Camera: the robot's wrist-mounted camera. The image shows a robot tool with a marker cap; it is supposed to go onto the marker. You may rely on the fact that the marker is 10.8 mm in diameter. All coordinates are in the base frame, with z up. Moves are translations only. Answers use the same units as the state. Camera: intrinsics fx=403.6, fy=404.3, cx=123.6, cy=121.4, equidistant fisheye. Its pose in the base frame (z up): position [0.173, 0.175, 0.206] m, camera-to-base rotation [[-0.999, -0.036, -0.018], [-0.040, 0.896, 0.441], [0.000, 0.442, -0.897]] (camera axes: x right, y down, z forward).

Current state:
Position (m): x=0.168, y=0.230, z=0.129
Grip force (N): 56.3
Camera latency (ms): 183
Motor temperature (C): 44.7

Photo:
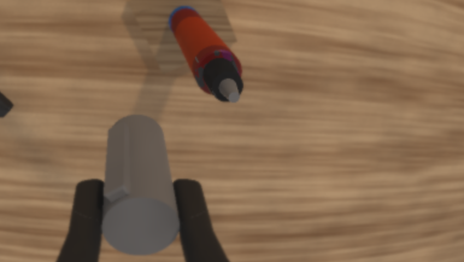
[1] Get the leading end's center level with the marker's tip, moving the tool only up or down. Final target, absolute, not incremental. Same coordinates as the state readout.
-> x=0.168, y=0.230, z=0.128
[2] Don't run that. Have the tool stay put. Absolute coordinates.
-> x=0.168, y=0.230, z=0.129
